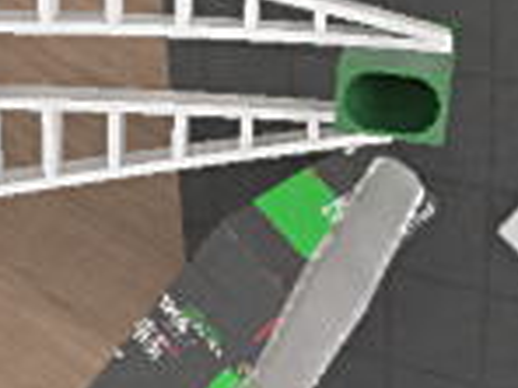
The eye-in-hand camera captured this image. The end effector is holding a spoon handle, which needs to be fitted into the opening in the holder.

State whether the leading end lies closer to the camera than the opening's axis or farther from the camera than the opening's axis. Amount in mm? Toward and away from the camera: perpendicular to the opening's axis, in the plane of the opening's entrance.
9.5 mm farther
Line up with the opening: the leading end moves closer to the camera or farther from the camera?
Closer
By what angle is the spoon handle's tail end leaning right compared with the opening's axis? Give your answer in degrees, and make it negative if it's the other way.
-7
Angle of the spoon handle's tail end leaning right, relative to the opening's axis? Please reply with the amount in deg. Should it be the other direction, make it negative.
-7
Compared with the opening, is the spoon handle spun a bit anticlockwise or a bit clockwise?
clockwise
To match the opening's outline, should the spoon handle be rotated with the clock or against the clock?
against
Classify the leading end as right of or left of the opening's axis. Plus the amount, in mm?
4.9 mm right
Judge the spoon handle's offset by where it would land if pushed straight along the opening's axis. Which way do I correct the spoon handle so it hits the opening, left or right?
left
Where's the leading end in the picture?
(401, 171)
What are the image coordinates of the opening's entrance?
(391, 103)
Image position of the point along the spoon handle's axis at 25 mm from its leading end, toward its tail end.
(370, 226)
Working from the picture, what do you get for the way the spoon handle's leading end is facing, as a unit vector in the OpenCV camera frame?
[0.37, -0.50, 0.78]
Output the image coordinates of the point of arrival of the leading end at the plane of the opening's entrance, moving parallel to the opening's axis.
(405, 155)
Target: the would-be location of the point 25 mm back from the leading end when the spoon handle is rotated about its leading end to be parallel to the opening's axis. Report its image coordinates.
(388, 228)
